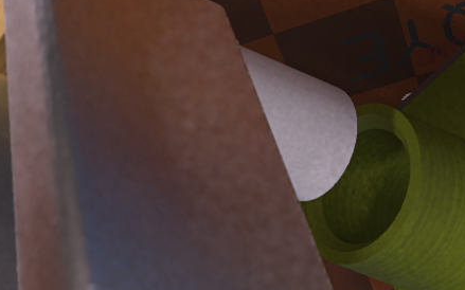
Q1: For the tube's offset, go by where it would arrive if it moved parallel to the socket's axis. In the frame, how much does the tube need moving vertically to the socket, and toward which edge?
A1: 4 mm, toward the bottom edge
